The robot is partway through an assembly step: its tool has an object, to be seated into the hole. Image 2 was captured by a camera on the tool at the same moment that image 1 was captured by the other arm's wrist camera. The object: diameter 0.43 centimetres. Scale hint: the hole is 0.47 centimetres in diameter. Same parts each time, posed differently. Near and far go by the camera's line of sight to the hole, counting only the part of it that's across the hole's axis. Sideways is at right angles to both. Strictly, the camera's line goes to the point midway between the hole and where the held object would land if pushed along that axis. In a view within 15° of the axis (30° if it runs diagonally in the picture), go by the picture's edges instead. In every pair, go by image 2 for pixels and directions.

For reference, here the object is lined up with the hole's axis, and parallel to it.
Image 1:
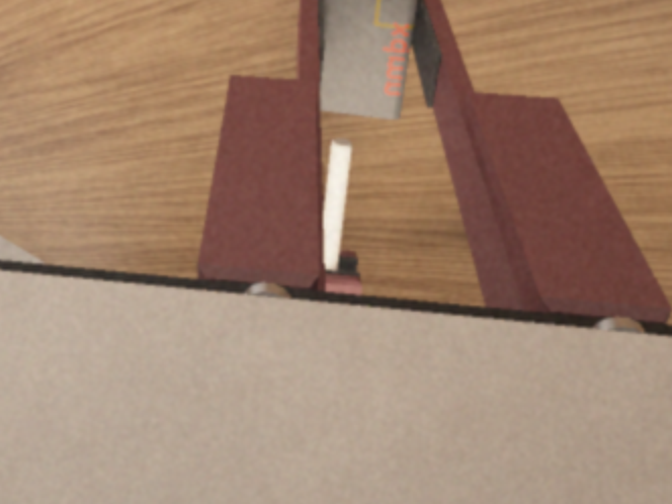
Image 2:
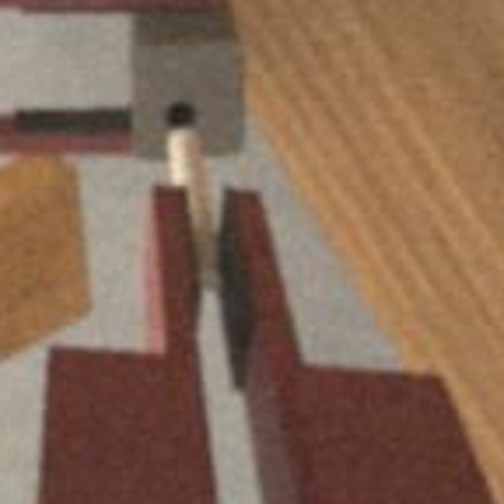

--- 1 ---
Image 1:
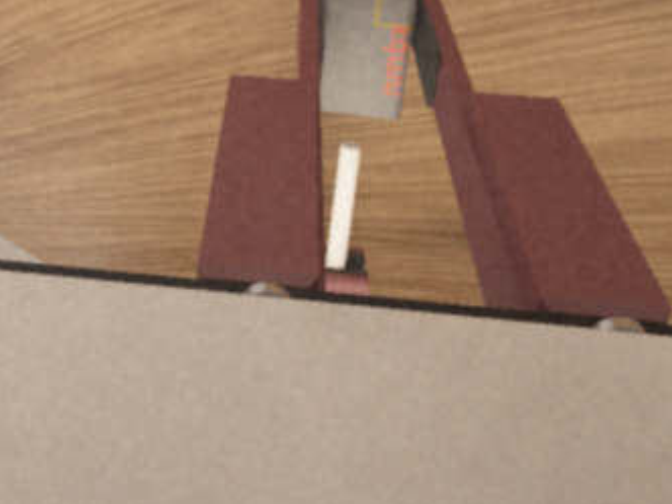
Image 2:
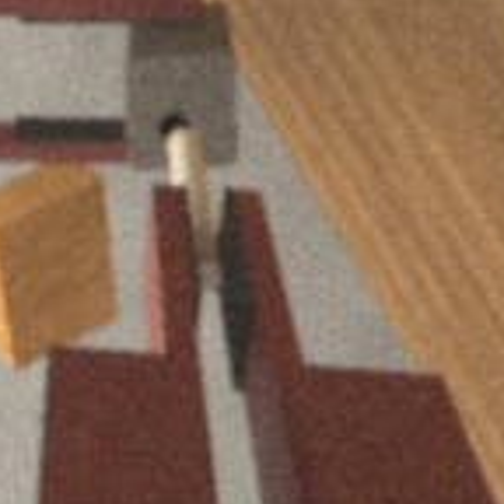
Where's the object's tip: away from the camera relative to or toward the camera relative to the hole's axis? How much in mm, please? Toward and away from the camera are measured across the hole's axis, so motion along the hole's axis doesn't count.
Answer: toward, 2.0 mm
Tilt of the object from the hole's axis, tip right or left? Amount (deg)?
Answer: left, 2.1°
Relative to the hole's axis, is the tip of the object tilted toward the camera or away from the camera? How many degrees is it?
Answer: toward, 0.4°
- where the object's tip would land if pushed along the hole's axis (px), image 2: (183, 114)

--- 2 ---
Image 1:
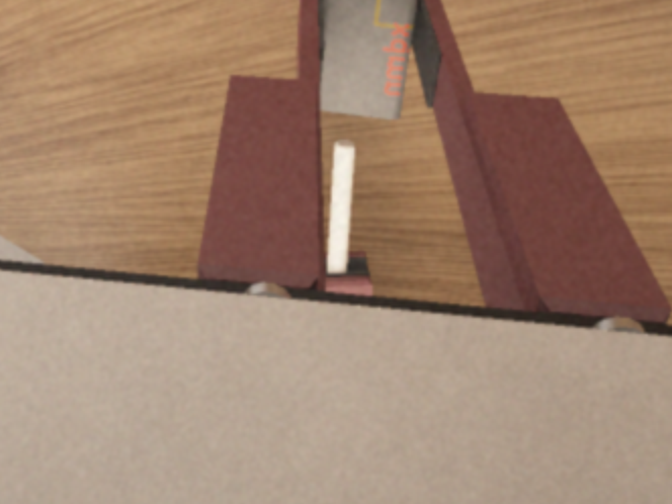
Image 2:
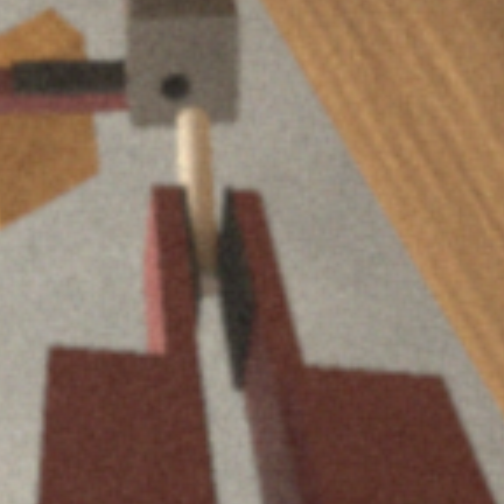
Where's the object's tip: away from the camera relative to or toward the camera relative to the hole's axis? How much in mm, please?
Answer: toward, 0.6 mm
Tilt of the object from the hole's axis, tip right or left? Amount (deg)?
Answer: right, 0.9°
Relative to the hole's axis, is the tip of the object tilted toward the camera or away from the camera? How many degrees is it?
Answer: away, 2.7°
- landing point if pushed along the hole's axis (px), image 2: (190, 82)

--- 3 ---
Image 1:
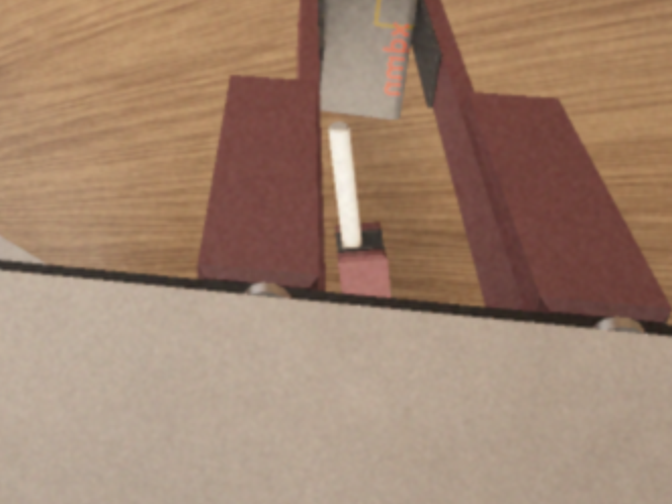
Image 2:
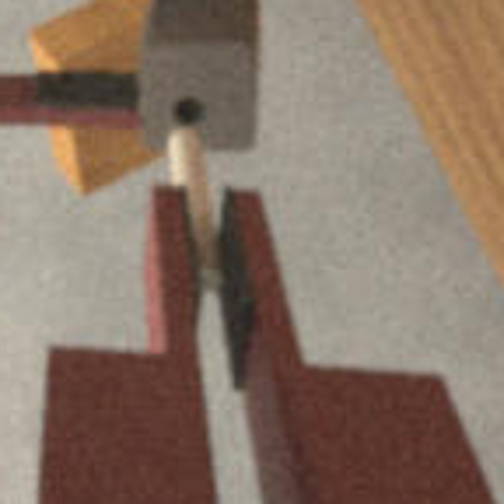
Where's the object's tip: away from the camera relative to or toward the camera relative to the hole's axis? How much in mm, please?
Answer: away, 1.1 mm
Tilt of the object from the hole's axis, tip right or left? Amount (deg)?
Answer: left, 5.9°
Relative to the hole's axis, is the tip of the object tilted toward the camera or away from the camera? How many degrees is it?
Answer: away, 11.7°
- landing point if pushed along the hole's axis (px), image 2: (188, 118)

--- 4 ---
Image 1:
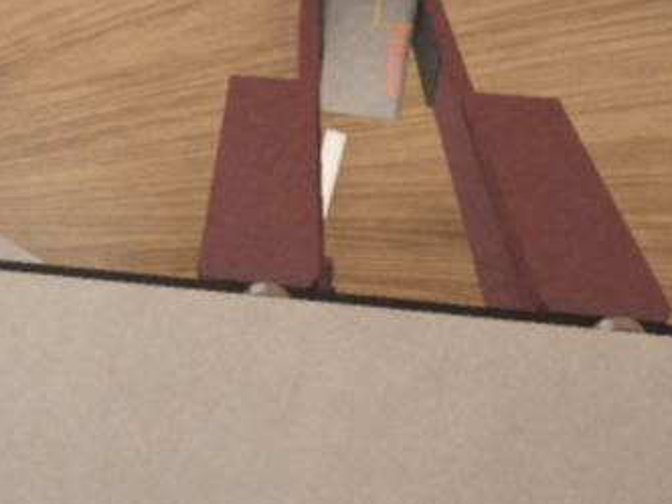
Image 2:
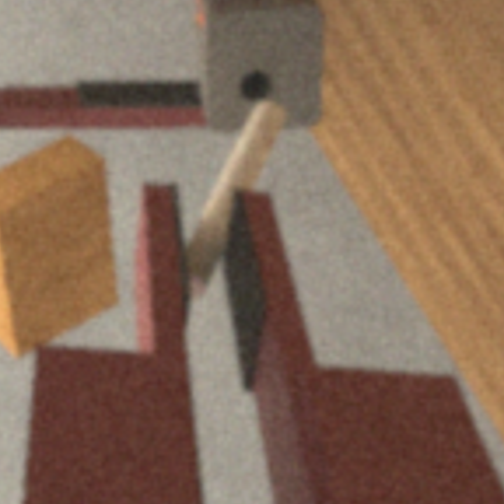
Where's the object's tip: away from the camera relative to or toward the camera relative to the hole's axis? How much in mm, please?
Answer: away, 1.6 mm
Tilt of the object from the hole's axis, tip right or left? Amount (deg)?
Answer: right, 20.3°
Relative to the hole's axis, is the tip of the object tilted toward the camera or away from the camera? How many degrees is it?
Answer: toward, 2.6°
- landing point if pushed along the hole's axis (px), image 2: (264, 94)

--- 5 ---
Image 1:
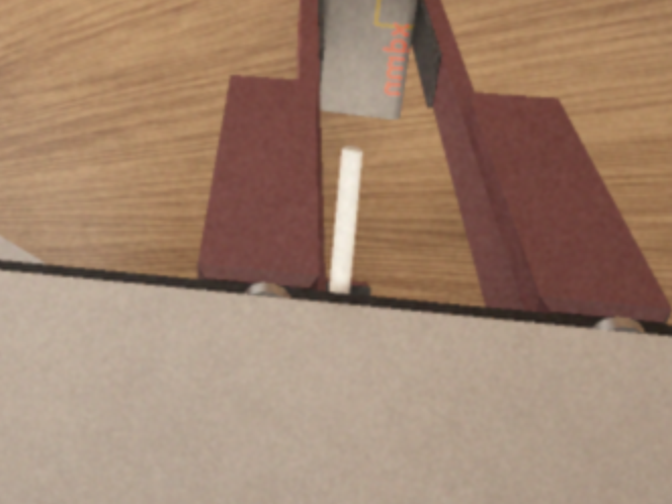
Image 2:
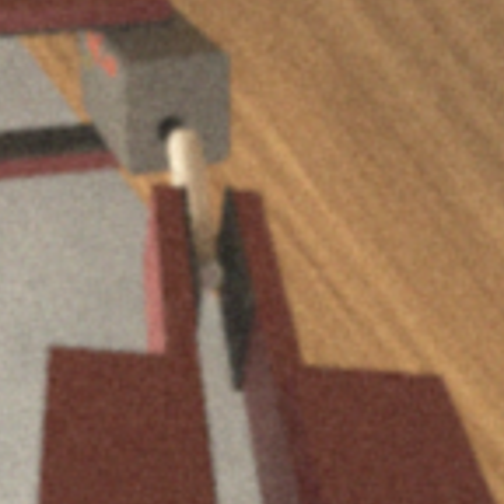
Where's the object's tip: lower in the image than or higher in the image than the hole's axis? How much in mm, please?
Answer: higher, 2.2 mm
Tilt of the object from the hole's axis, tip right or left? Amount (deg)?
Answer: right, 15.0°
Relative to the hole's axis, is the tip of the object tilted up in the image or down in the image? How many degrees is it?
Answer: 0.0°
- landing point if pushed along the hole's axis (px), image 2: (162, 115)
